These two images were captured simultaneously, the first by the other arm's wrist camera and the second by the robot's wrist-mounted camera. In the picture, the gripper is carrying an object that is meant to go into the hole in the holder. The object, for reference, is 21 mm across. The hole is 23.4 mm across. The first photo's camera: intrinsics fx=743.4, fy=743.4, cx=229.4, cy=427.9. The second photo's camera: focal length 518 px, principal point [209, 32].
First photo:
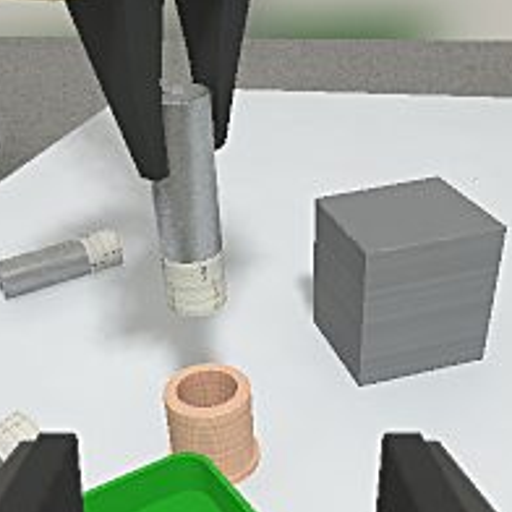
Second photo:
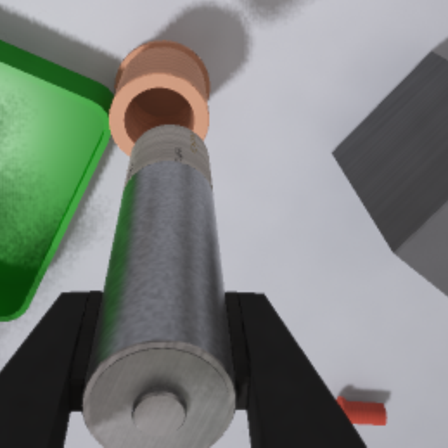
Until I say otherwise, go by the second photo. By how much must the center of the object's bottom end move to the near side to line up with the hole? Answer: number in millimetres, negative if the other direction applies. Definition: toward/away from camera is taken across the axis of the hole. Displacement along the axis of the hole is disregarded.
-4

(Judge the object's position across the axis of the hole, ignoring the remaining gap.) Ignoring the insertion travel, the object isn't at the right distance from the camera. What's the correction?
Move it farther from the camera.

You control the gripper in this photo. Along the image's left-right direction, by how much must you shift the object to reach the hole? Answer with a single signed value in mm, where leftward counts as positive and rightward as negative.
+4 mm

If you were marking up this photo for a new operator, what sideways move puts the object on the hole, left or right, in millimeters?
Left, 4 mm

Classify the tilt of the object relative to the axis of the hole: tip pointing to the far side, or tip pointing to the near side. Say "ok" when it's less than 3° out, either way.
ok
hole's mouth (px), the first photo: [206, 388]
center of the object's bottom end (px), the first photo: [197, 301]
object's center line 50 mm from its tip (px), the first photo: [181, 160]
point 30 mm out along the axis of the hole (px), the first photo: [199, 319]
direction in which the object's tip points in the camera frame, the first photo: [0.07, 0.77, 0.64]
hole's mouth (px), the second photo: [159, 120]
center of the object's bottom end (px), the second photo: [169, 160]
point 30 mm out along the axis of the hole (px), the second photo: [155, 164]
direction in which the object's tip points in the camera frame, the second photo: [-0.05, -0.23, 0.97]
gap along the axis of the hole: 34 mm
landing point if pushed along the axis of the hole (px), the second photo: [171, 111]
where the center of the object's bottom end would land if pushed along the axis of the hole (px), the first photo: [205, 380]
